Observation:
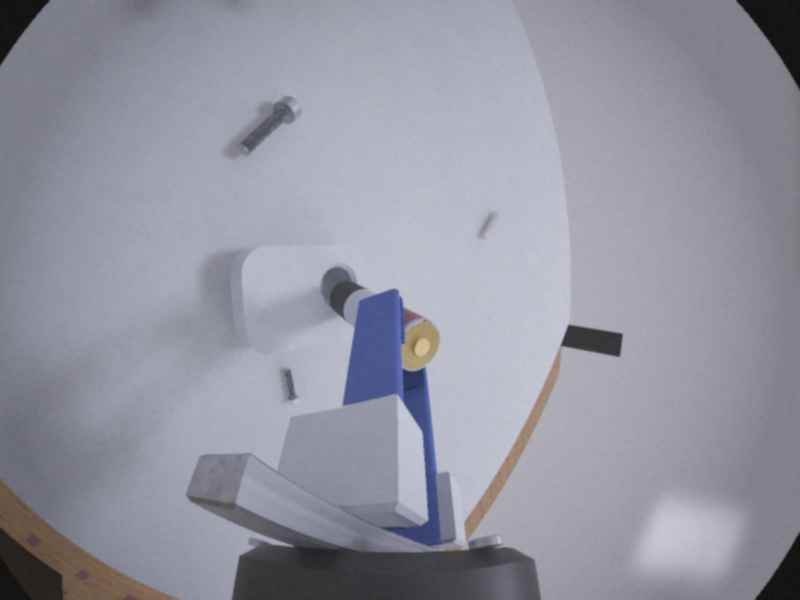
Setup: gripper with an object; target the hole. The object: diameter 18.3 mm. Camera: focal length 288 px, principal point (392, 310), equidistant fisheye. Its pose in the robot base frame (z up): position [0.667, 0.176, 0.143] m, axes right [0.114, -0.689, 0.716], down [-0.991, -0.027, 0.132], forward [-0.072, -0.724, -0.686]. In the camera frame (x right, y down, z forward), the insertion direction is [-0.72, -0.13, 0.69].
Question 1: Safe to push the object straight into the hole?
No. Tilt the object's rear end 10 deg up in the image and 13 deg away from the camera, pivoting on its leading end. Move the object 6 mm up in the image and 4 mm towards the camera. Then push it straight in.
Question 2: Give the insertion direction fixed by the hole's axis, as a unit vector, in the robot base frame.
[0.00, 0.00, -1.00]
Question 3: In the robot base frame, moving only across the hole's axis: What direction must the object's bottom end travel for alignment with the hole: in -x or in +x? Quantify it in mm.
+x, 6 mm
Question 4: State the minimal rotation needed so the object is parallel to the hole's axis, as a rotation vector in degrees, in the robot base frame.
[14, 9, 0]
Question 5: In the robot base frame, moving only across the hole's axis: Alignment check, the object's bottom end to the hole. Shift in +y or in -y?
+y
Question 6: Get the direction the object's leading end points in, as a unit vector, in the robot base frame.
[0.16, -0.24, -0.96]
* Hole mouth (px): (339, 285)
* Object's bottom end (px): (345, 297)
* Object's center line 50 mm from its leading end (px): (396, 331)
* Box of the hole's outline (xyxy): [323, 266, 354, 304]
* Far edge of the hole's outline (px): (354, 288)
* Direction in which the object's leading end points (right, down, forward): [-0.51, -0.28, 0.82]
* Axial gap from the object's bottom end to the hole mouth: 3 mm
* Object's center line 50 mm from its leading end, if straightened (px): (423, 310)
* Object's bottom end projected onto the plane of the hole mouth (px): (343, 297)
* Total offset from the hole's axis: 7 mm
